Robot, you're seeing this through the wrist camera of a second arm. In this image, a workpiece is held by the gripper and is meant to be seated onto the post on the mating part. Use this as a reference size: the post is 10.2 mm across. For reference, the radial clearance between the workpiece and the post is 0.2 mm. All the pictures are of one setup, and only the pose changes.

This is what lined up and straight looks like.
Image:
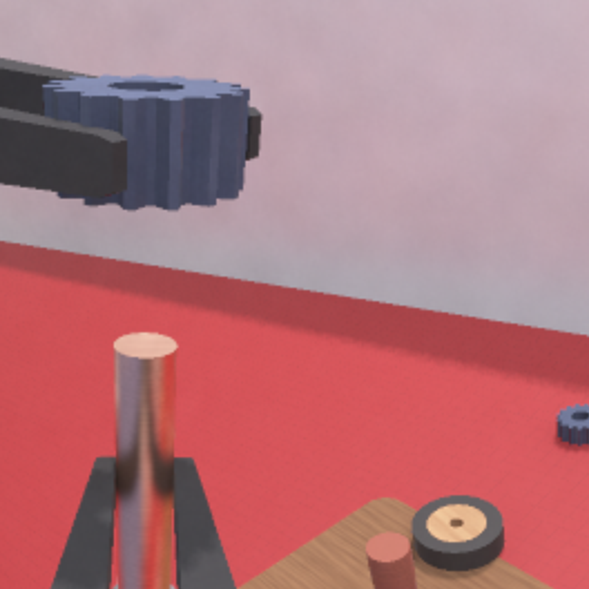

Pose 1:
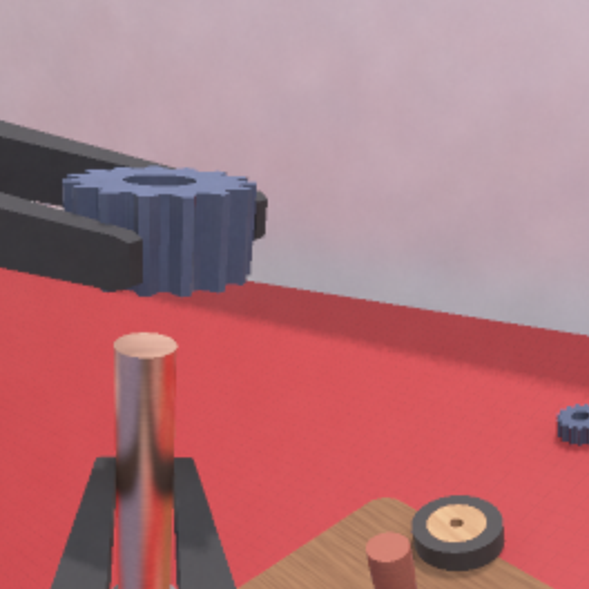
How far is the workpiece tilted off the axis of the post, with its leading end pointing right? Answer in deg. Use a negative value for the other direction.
0

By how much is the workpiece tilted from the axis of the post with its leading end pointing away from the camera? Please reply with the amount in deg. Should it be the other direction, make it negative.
-3

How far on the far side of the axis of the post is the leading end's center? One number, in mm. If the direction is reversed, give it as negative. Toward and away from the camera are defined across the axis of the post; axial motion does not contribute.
0

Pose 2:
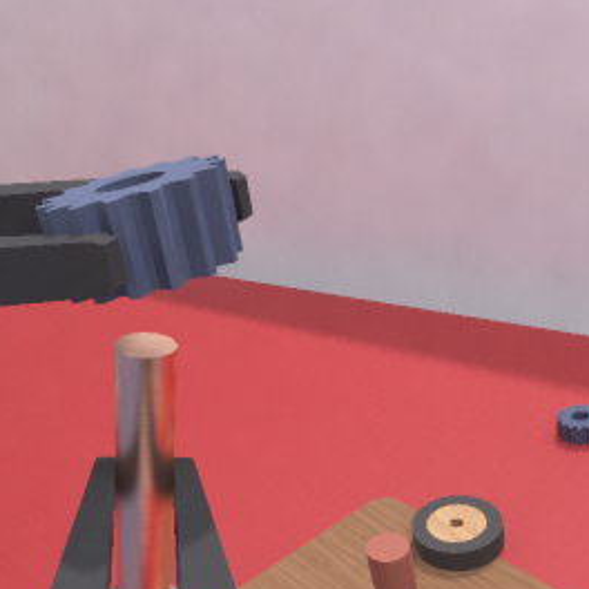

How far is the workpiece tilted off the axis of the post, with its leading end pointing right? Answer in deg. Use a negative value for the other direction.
+15

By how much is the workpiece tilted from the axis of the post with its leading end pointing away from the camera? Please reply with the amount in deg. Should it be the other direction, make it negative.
-4

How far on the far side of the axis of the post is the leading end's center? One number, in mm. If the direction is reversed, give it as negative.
-1

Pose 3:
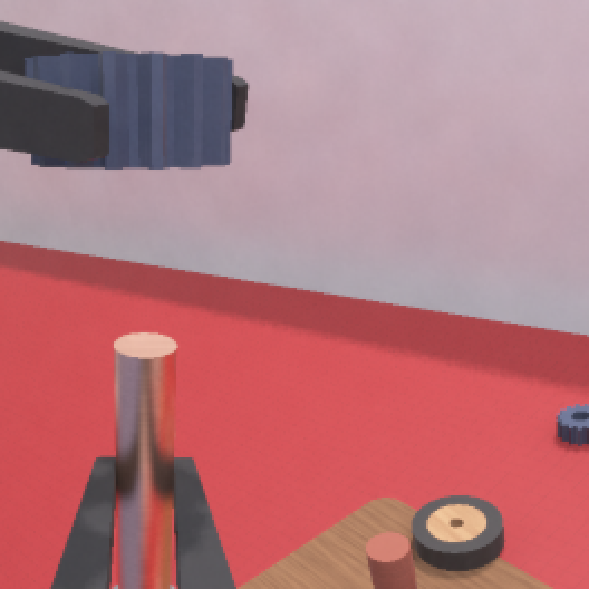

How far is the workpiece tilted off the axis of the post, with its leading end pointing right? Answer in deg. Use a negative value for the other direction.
+1

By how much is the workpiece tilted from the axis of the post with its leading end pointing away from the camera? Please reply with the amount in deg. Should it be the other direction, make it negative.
-8

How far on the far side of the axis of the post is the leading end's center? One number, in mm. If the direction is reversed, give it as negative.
0
